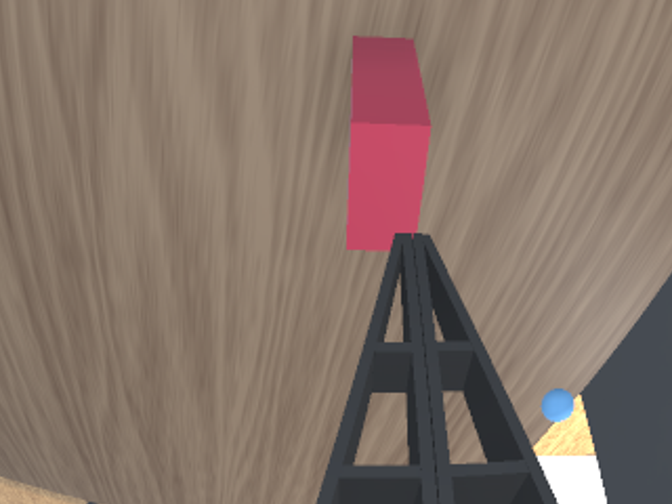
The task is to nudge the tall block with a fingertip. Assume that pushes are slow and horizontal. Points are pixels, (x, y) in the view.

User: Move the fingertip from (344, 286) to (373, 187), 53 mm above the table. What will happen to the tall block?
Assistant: It slides along with almost no turn.
